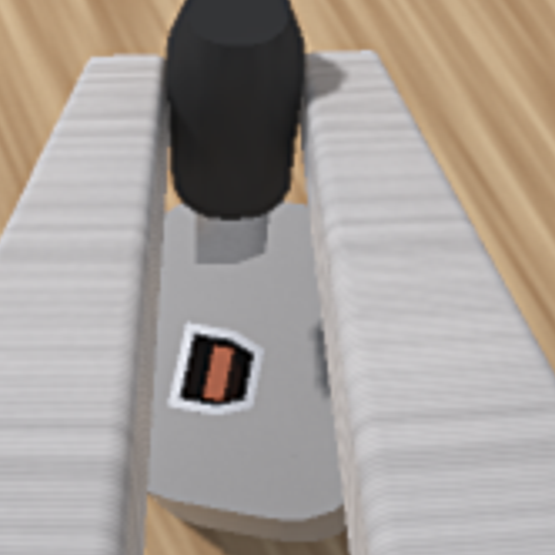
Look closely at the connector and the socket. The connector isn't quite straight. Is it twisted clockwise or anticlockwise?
anticlockwise
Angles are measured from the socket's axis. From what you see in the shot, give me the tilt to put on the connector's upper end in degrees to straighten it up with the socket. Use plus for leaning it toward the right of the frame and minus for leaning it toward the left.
-8.5°
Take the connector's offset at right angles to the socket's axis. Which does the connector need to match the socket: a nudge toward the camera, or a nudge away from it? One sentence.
It needs a nudge toward the camera.
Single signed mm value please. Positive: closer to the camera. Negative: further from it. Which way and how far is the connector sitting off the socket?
-8.3
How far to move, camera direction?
8.3 mm toward the camera.
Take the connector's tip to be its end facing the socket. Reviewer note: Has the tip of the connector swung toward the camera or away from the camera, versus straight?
The tip has swung 4.6° toward the camera.
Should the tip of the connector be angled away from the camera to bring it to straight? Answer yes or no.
yes
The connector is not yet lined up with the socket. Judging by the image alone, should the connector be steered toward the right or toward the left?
Toward the left
